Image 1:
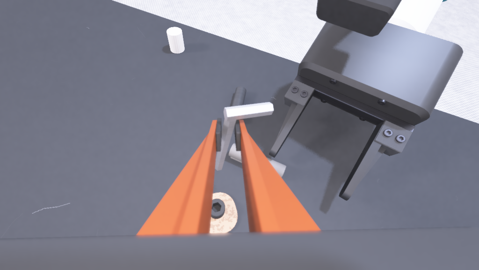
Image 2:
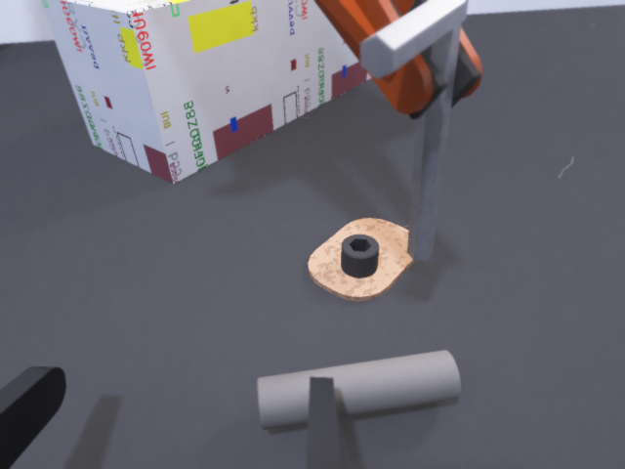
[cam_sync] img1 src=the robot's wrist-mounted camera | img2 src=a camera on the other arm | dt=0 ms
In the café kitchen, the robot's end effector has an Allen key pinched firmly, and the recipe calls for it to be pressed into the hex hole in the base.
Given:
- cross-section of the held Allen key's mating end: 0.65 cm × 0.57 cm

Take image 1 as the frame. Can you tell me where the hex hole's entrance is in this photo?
[216, 207]

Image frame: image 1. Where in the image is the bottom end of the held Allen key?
[218, 166]

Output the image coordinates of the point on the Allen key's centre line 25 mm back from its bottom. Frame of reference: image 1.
[222, 149]

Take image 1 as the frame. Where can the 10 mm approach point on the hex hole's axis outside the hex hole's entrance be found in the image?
[216, 203]

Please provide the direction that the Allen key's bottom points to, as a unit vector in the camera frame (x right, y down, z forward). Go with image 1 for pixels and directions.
[-0.17, 0.56, 0.81]

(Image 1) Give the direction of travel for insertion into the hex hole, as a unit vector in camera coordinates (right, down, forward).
[-0.06, 0.54, 0.84]

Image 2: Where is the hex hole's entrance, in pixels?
[360, 245]

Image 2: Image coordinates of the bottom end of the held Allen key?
[419, 253]

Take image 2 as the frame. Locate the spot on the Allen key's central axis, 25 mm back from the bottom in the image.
[427, 176]

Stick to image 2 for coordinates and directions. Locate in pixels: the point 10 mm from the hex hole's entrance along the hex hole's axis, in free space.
[361, 220]

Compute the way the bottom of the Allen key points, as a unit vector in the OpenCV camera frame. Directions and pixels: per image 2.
[0.10, 0.72, 0.68]

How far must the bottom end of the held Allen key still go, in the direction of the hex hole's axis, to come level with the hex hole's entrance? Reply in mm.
14 mm

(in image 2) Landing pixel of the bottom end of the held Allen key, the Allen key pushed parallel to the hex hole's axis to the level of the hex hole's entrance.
[413, 290]

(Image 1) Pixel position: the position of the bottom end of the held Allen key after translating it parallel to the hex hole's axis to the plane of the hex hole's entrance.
[218, 174]

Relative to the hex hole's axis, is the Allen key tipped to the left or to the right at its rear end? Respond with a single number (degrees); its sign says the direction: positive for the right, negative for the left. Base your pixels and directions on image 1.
6

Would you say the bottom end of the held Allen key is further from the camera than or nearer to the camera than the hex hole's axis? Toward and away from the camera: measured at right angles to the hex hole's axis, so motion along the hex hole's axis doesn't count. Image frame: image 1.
further

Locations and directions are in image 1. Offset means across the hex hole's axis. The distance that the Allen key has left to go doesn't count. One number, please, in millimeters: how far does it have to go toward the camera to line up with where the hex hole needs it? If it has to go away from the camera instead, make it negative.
+24 mm

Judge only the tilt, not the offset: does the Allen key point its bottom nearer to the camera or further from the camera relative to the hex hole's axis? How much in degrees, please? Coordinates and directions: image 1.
1 degree nearer

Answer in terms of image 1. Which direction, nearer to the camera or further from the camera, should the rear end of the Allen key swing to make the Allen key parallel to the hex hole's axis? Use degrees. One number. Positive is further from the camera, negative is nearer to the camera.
-1

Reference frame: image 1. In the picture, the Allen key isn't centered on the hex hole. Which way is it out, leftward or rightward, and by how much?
Rightward, 2 mm

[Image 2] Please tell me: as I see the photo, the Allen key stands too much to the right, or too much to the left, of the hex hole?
Too much to the right

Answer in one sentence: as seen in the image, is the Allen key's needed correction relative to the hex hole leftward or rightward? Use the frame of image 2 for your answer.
Its needed correction is leftward.
